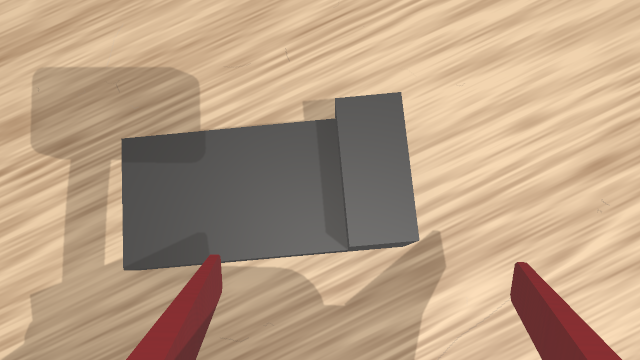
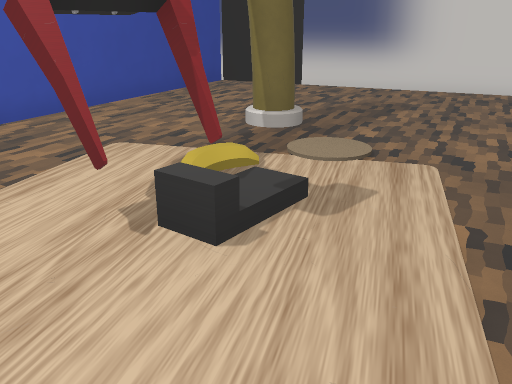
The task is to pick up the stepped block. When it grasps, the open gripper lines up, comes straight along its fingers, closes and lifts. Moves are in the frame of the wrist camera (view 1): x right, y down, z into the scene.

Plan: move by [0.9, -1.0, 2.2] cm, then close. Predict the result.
It's held firmly, and lifts cleanly.

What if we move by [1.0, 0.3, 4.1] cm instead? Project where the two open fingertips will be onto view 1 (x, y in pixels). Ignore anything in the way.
[263, 260] and [499, 266]

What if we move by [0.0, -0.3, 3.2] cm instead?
[236, 249] and [482, 255]
